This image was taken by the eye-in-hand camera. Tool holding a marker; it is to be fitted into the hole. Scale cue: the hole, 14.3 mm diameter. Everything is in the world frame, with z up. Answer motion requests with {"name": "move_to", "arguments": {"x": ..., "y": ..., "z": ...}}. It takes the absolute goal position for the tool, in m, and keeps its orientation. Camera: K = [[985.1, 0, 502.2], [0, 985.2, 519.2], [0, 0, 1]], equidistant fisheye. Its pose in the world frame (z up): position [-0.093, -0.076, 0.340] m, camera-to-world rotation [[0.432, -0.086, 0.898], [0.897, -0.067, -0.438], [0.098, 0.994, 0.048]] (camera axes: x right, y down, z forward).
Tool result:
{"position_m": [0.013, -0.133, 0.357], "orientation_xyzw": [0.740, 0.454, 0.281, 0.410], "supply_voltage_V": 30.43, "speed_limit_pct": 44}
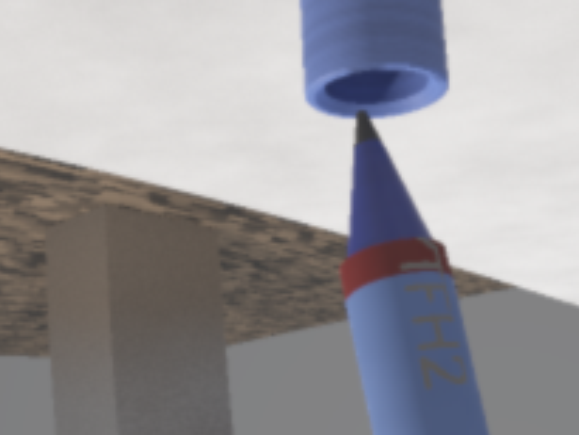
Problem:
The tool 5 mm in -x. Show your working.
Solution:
Now at [0.013, -0.133, 0.357]
Move by [-0.005, 0.000, 0.000]
x: 0.013 - 0.005 = 0.008
y: -0.133 + 0.000 = -0.133
z: 0.357 + 0.000 = 0.357
Final answer: {"name": "move_to", "arguments": {"x": 0.008, "y": -0.133, "z": 0.357}}
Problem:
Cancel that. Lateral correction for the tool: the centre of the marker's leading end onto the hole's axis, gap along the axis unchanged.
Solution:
{"name": "move_to", "arguments": {"x": 0.017, "y": -0.133, "z": 0.357}}
